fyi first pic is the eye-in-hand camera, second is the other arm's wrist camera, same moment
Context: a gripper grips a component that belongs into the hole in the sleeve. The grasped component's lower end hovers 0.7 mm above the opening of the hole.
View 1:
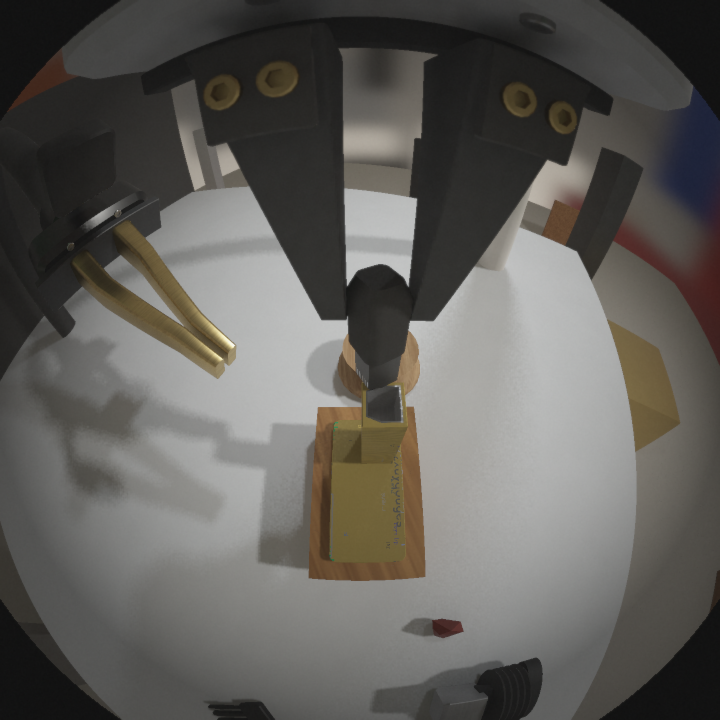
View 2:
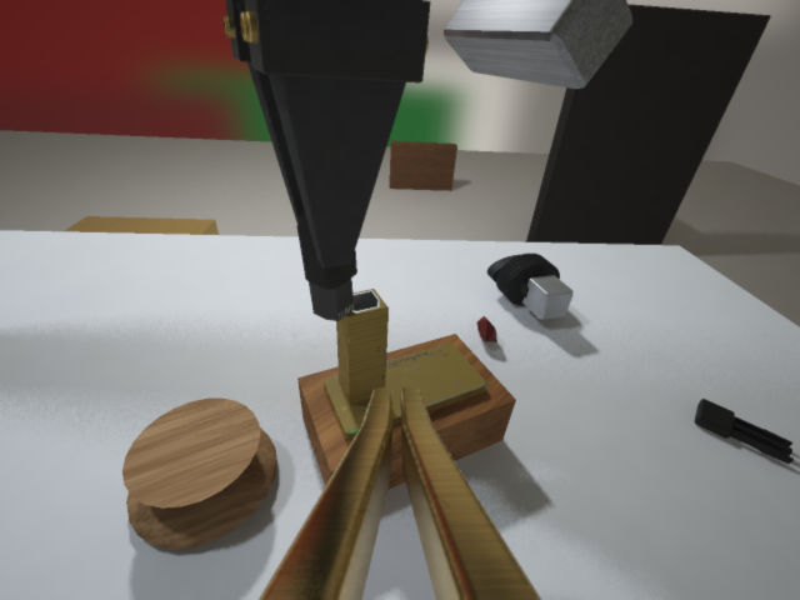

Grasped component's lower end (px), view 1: (374, 374)
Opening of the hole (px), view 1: (384, 403)
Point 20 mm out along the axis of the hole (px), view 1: (388, 375)
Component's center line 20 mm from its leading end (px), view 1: (376, 340)
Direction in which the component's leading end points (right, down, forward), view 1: [0.01, 0.64, 0.77]
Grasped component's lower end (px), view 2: (335, 310)
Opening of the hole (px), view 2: (361, 301)
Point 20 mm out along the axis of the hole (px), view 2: (361, 262)
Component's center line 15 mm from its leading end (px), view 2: (332, 281)
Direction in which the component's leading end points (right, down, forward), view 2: [0.00, 0.81, 0.59]
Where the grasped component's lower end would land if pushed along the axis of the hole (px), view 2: (335, 311)
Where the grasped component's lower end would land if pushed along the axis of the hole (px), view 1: (374, 375)
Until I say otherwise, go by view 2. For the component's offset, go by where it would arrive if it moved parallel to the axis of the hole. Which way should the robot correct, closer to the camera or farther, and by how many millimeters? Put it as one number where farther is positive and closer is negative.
+7.3 mm
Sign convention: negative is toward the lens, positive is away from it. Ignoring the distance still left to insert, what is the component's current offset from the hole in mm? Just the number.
-7.3
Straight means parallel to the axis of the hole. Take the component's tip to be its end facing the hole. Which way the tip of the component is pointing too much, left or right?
It points too much to the right.
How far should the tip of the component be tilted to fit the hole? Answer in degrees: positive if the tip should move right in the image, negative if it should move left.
-3°
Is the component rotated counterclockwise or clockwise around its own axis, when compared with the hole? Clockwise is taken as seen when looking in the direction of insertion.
Counterclockwise
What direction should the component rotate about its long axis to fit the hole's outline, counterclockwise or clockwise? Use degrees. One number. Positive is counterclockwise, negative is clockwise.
-30
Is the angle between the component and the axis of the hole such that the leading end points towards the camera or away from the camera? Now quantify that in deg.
1° away
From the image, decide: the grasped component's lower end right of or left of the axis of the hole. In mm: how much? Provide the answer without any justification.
11.3 mm left
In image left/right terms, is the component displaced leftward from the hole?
Yes
